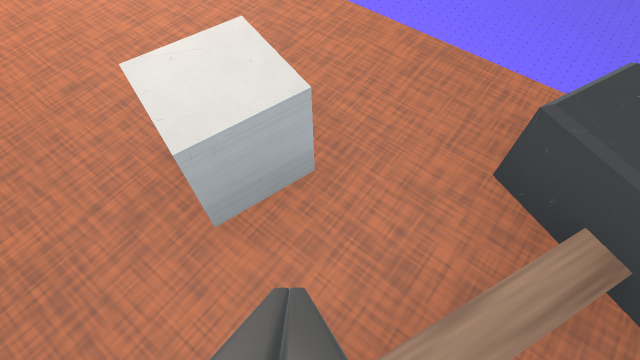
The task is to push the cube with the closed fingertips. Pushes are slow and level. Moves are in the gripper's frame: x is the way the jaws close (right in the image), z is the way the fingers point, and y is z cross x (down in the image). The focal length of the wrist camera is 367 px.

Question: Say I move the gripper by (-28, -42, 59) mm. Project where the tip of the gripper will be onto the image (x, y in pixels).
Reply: (226, 113)

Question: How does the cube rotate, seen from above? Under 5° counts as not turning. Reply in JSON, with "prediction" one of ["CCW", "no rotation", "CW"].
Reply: {"prediction": "no rotation"}

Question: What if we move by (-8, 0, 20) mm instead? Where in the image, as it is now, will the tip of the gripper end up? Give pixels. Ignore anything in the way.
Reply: (272, 257)

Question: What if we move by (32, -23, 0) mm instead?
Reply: (403, 224)

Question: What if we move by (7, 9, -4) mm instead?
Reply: (315, 329)
